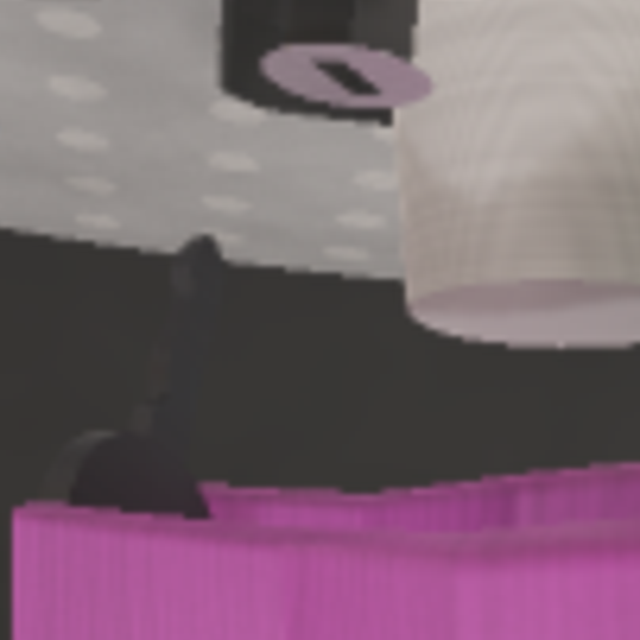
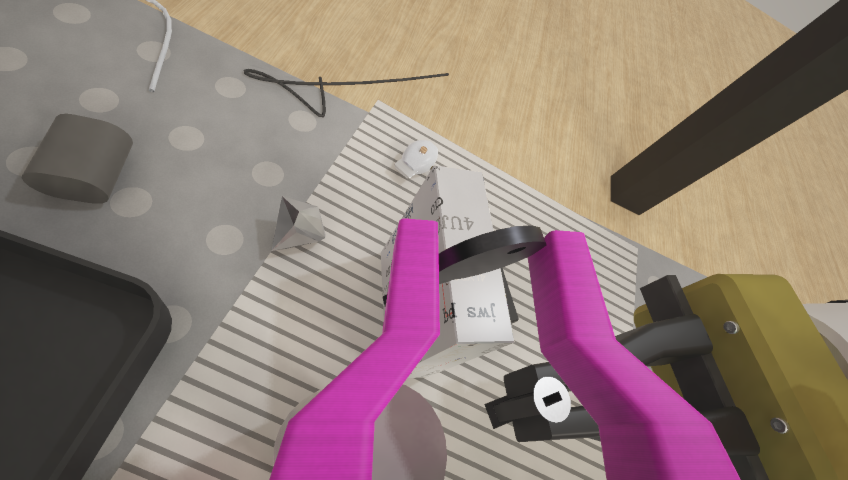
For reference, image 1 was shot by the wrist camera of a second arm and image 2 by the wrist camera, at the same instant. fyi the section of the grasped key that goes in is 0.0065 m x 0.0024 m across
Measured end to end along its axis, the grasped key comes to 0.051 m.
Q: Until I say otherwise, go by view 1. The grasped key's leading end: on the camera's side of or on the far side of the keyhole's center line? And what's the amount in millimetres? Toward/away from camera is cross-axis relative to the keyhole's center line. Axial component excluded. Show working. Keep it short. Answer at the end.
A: View 1: tip at (205, 241), keyhole at (347, 77)
View 2: tip at (386, 302), keyhole at (552, 399)
Let g be the gap along the axis, d the offset away from view 1's camera, and s the offset to the right in view 1
s ≈ -10.3 mm
In view 1 it looks 19.6 mm out along the axis: 0.94 g + 0.35 d + 0.02 s = 19.6
In view 2 it looks -35.8 mm out along the axis: 0.6 g - 0.72 d - 0.36 s = -35.8
Solving: g = 0.5 mm, d = 55.3 mm
Answer: Far side, 55.3 mm
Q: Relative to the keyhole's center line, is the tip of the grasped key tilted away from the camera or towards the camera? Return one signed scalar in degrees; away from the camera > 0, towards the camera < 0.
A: 21
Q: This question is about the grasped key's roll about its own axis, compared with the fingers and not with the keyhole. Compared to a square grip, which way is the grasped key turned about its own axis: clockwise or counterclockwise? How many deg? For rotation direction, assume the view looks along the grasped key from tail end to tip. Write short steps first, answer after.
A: Across its tip, its midline runs from (195, 242) to (214, 239)
Square in the fingers, that would run from (194, 240) to (216, 242)
So it's rolled about 20° counterclockwise
Answer: Counterclockwise, 20 degrees
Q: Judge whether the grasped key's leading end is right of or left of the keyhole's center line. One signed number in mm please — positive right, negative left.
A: -10.3
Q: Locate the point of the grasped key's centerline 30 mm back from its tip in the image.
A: (147, 490)
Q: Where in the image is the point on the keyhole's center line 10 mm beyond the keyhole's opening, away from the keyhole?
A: (332, 209)
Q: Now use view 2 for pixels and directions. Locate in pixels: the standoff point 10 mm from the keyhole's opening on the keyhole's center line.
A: (574, 393)
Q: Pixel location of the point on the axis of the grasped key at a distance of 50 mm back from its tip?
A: (531, 234)
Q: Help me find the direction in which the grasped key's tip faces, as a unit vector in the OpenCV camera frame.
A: [-0.64, 0.38, 0.67]
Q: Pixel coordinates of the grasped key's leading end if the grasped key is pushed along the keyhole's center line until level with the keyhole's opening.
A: (385, 303)
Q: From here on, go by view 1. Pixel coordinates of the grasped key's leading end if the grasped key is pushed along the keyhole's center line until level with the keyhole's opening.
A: (206, 235)
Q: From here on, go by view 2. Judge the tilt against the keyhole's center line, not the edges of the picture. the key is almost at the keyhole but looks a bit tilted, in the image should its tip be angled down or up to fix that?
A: its tip should be angled down.
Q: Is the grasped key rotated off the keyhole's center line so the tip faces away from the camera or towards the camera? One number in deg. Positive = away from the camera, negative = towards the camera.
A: -18
